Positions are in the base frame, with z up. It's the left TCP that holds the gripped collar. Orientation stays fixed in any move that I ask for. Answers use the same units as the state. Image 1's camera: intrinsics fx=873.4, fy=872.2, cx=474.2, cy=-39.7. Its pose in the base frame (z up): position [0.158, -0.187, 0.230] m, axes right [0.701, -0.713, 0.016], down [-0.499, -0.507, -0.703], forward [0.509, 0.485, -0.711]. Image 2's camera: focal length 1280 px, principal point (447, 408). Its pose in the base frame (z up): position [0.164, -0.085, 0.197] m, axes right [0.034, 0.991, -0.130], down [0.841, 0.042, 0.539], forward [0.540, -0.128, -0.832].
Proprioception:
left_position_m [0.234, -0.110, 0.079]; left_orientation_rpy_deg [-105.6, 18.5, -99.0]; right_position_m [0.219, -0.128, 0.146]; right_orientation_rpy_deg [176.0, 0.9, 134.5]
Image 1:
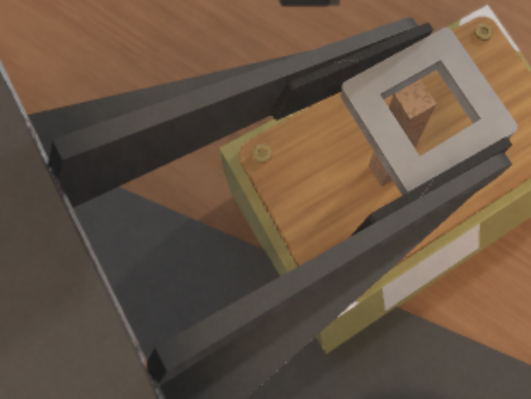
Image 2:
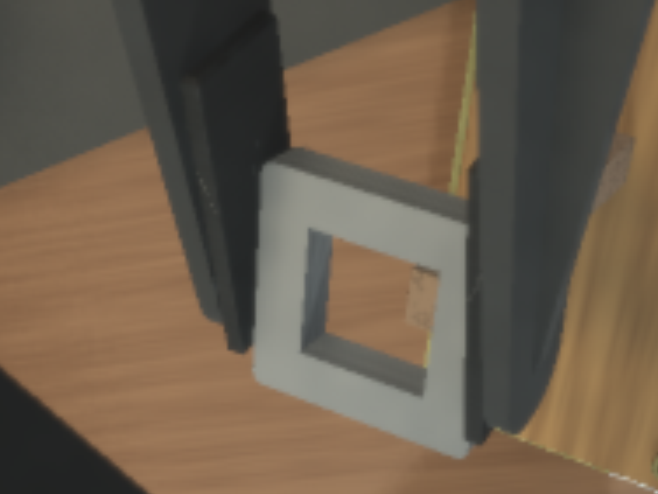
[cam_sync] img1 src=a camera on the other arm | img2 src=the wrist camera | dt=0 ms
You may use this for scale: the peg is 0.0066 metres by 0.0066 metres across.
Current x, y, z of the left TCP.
[0.234, -0.110, 0.079]

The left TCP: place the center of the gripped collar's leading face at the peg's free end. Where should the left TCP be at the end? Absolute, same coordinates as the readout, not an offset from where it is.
[0.235, -0.105, 0.079]
